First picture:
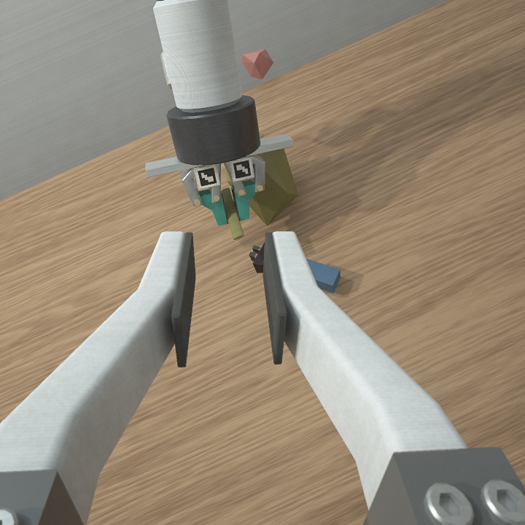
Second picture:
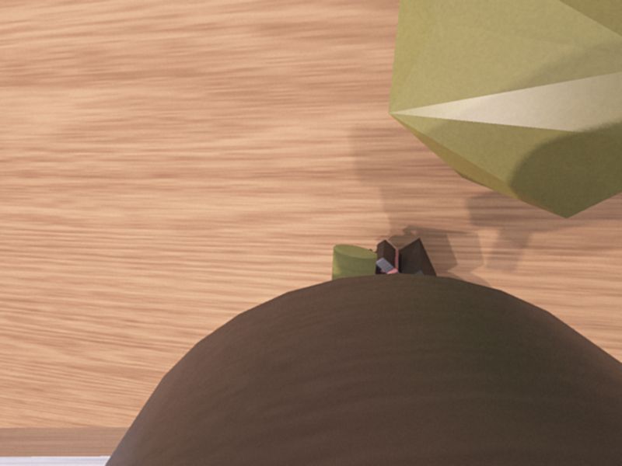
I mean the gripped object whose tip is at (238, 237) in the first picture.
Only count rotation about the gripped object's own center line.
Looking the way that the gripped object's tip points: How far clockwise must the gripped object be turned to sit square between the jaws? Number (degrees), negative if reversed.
-17
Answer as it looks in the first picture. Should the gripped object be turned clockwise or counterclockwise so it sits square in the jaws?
Clockwise
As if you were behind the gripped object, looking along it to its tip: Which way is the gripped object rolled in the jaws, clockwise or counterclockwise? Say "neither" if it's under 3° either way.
Clockwise
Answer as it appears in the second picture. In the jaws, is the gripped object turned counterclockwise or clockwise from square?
Clockwise
